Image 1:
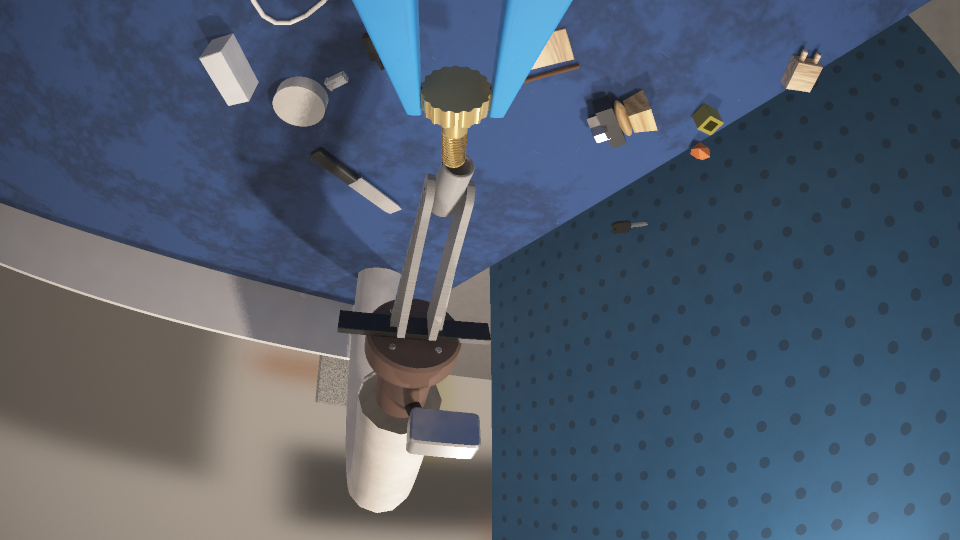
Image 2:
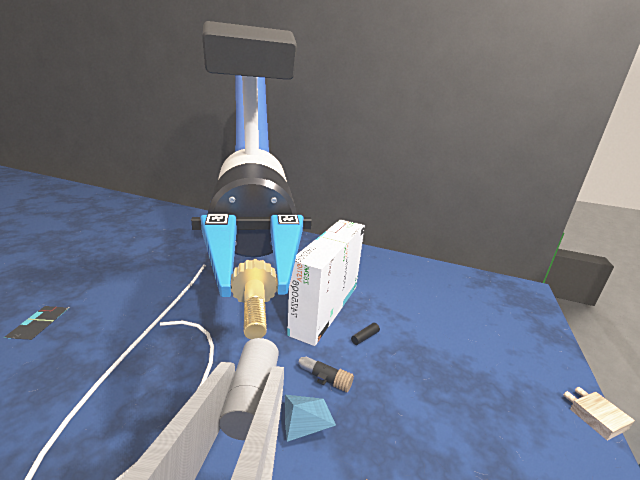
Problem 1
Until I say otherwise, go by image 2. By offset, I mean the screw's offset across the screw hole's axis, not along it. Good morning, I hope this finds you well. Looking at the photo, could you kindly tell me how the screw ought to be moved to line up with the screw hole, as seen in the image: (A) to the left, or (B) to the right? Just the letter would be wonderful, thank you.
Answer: B

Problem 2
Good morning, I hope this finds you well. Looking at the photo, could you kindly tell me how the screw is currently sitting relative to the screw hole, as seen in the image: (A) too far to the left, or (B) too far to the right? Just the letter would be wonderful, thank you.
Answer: A

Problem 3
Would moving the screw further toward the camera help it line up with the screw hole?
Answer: No

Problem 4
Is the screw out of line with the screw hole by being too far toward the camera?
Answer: Yes

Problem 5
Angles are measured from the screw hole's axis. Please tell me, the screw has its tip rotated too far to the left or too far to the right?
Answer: Too far to the right.
